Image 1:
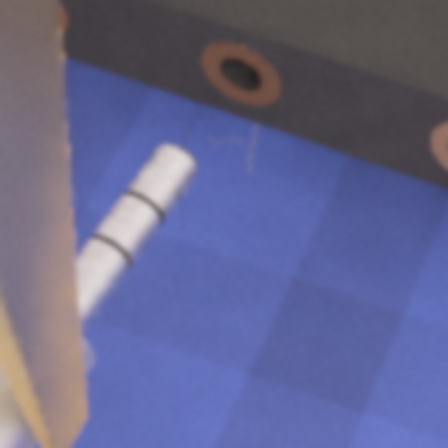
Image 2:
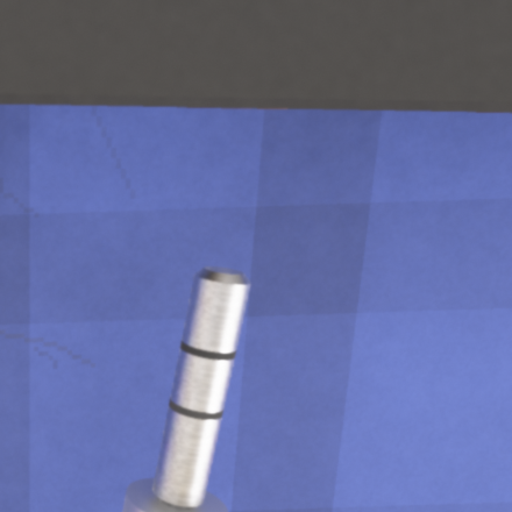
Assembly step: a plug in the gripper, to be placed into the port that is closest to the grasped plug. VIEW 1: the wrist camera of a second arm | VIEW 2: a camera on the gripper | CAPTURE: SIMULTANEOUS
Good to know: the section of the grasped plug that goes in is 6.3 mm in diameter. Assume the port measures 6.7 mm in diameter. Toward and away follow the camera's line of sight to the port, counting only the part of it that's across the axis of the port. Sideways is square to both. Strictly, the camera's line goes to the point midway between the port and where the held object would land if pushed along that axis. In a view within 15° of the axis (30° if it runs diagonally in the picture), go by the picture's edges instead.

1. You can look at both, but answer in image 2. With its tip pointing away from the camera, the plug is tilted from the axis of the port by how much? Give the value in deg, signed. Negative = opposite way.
2

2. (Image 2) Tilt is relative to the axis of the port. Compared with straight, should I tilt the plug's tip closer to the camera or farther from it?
Closer to the camera.

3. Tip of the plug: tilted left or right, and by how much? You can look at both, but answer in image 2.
Right by 4°

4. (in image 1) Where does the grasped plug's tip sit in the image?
(180, 157)

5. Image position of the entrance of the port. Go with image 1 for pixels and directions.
(240, 74)

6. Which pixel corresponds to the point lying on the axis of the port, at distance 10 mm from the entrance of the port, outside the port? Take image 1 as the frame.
(209, 126)

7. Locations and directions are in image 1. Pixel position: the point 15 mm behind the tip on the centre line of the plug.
(118, 242)

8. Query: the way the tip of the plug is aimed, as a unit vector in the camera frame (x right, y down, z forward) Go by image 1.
[0.49, -0.70, 0.51]

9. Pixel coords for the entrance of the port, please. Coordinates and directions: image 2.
(232, 108)

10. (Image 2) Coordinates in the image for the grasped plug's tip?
(224, 270)

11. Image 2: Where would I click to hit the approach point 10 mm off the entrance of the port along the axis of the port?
(222, 197)

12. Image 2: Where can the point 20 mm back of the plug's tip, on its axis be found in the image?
(191, 428)

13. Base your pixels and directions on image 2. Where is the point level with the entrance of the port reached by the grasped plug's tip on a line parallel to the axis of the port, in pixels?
(243, 108)

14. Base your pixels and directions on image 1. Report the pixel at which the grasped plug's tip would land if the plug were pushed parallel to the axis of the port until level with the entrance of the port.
(240, 60)

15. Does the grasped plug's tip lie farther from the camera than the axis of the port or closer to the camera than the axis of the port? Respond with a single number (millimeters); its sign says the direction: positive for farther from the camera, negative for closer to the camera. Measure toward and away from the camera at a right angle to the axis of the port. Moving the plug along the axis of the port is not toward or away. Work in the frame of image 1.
-2.9

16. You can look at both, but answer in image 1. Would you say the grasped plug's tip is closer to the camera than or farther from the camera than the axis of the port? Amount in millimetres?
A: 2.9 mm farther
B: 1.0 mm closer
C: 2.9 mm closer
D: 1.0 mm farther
C
